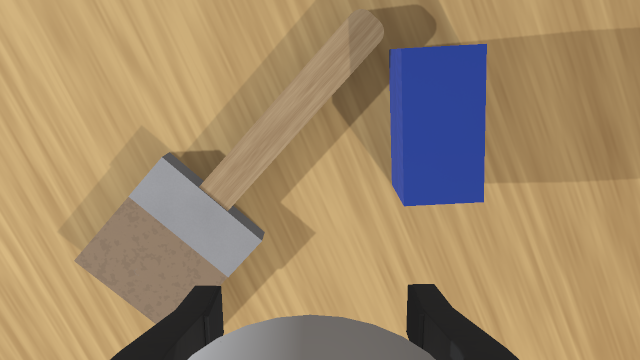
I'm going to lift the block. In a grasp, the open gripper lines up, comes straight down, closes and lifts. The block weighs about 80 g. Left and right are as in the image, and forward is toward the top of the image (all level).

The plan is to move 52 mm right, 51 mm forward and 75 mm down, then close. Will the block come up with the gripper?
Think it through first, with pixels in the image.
Open fingertips: (365, 124) and (501, 123)
Their height above the table: 25 mm
Way in: clear.
The fingers overlap it by 13 mm from their tips.
Width at the pads: 34 mm
Once gripped, the pads press on it head-on.
Weight: about 80 g
Center of mass: (434, 122), 1 mm horizontally from the middle of where it's gripped
The pads can hold that.
Answer: Yes
